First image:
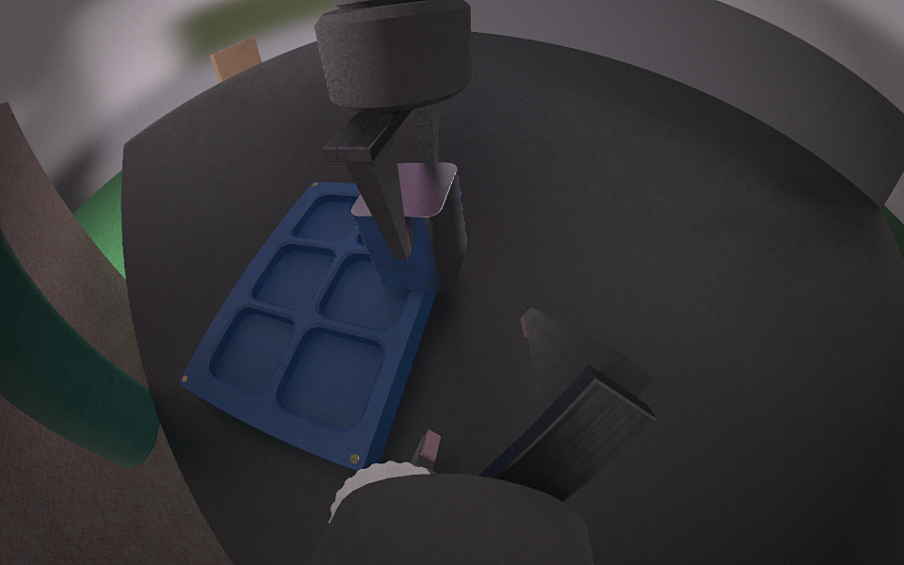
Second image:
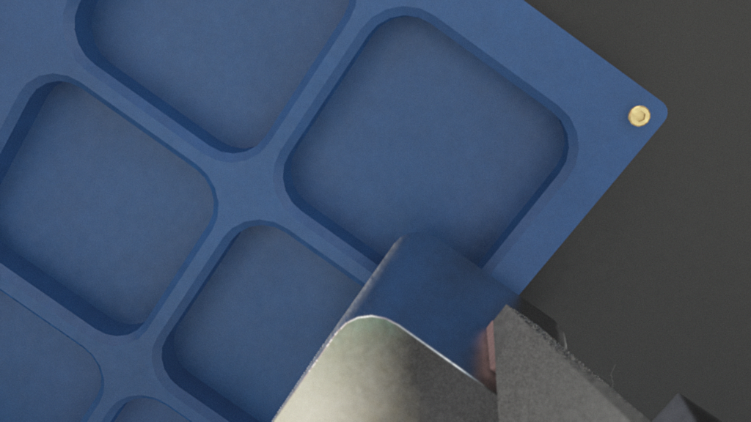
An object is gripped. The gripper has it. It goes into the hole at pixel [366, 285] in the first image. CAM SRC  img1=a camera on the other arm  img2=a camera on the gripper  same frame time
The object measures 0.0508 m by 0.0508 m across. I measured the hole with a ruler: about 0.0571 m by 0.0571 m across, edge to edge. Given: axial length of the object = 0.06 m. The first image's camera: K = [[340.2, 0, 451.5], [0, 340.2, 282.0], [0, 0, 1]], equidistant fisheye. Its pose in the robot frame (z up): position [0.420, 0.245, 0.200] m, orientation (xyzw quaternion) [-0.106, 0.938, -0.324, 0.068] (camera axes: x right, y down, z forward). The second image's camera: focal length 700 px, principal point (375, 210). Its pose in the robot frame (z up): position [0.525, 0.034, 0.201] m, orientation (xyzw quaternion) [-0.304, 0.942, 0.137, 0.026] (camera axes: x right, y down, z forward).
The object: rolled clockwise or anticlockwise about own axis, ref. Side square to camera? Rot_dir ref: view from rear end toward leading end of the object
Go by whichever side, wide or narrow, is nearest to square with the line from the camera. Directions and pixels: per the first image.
clockwise
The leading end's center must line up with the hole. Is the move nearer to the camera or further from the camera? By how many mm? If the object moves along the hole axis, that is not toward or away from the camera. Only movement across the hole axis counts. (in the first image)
5.8 mm nearer
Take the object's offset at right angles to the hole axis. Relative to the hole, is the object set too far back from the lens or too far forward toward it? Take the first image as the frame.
Too far back from the lens, 5.8 mm.
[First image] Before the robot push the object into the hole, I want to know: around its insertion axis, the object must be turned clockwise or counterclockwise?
Clockwise
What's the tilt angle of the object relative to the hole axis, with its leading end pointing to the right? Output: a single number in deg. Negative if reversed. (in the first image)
3.5
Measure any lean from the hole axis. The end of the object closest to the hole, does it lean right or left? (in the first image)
It leans right.
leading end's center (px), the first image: (424, 260)
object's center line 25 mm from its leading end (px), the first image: (417, 233)
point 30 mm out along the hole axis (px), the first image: (354, 254)
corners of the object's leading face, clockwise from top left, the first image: (401, 232), (469, 236), (453, 294), (377, 286)
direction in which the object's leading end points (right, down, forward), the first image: [0.12, 0.63, 0.77]
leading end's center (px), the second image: (436, 352)
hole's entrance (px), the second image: (281, 353)
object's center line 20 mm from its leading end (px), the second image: (427, 387)
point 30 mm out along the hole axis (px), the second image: (247, 410)
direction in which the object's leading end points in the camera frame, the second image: [0.19, -0.21, 0.96]
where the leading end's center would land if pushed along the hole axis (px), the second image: (437, 349)
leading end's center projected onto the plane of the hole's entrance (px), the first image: (425, 262)
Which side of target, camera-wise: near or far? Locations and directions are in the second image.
Near.
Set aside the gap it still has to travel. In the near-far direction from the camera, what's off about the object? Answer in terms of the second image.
It's too near the camera.
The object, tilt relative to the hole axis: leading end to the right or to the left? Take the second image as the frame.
right
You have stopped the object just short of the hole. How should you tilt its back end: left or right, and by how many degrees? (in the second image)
Right, 3.8°
